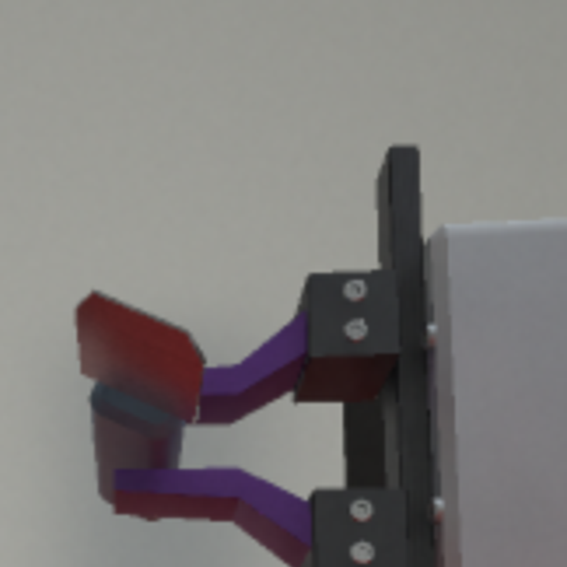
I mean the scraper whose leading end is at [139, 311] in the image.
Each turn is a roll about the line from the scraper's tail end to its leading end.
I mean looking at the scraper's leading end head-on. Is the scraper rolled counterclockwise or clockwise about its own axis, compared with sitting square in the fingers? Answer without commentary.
clockwise

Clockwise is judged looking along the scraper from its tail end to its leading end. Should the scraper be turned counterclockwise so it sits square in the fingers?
no

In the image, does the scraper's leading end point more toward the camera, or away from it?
toward

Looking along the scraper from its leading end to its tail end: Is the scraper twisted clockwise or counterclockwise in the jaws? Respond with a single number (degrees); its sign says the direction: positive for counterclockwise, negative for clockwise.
-27
